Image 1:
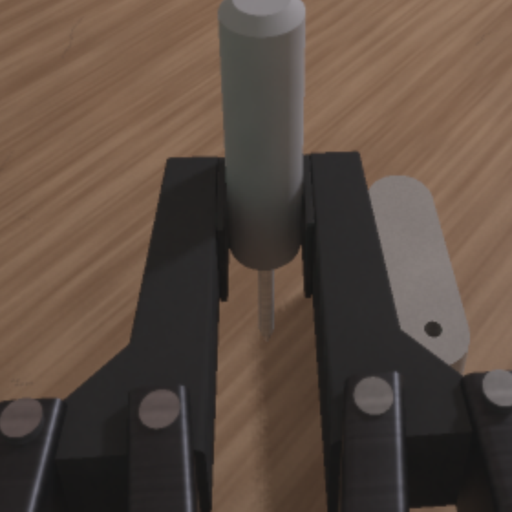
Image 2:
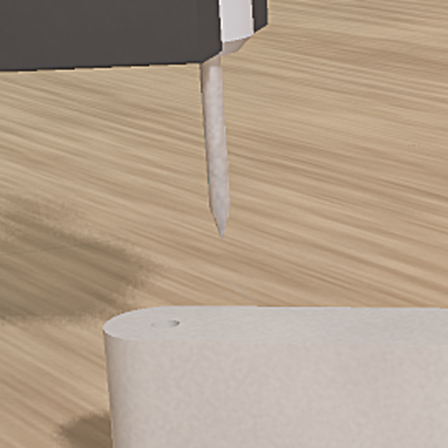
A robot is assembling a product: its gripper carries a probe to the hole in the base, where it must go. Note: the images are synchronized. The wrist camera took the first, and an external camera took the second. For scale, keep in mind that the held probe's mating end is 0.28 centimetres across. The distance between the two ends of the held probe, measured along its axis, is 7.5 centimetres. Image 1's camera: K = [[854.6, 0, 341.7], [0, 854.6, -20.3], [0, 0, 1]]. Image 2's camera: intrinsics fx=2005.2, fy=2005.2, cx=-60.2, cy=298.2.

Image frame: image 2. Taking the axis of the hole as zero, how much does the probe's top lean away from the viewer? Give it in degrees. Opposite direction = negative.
0
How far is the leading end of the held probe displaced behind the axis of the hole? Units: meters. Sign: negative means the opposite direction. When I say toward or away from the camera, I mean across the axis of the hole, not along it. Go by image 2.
0.0302
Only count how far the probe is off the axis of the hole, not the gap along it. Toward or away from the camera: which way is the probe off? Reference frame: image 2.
Away from the camera
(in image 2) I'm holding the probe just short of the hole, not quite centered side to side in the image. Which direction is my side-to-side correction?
Leftward.
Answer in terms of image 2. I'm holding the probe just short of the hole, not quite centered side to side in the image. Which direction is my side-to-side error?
Rightward.
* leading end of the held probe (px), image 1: (266, 341)
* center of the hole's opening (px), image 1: (433, 329)
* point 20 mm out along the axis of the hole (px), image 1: (444, 258)
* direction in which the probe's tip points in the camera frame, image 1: [-0.04, 0.84, 0.54]
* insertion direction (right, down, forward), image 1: [-0.04, 0.84, 0.54]
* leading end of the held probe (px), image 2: (222, 237)
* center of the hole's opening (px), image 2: (165, 324)
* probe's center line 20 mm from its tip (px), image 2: (211, 89)
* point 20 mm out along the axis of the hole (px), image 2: (152, 160)
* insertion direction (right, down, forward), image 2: [0.11, 0.96, 0.26]
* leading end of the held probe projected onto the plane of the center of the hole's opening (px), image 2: (223, 255)
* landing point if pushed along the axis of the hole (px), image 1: (267, 349)
